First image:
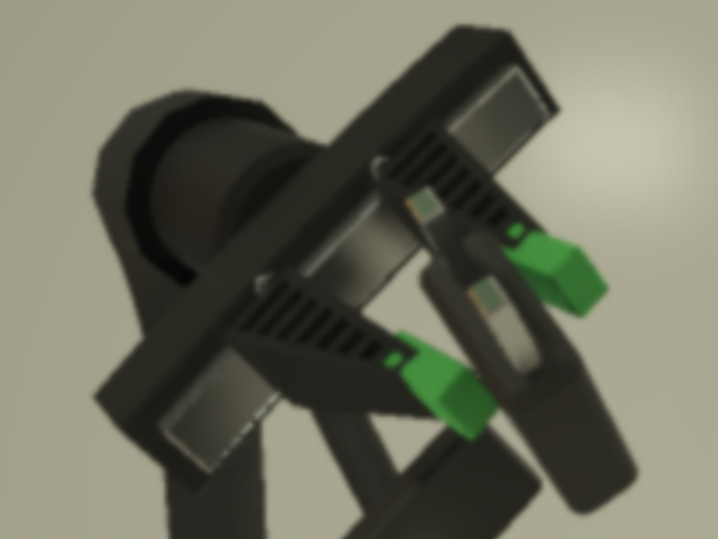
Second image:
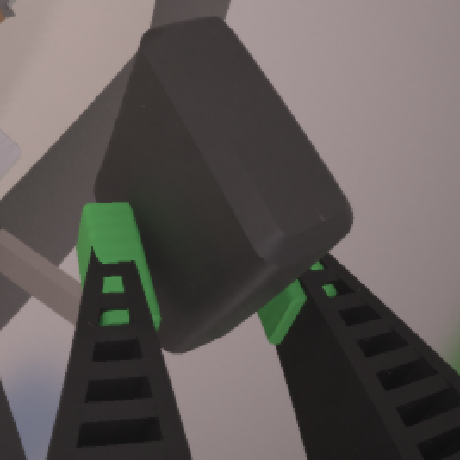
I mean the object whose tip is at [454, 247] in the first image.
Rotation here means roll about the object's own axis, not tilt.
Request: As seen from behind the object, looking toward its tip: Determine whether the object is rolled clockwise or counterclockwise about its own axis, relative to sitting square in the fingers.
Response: Counterclockwise
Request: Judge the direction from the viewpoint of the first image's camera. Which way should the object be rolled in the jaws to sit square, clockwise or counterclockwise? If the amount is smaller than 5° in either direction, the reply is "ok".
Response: Counterclockwise
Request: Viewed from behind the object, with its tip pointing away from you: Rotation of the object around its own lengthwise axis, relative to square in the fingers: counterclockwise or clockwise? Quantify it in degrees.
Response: Counterclockwise, 16°
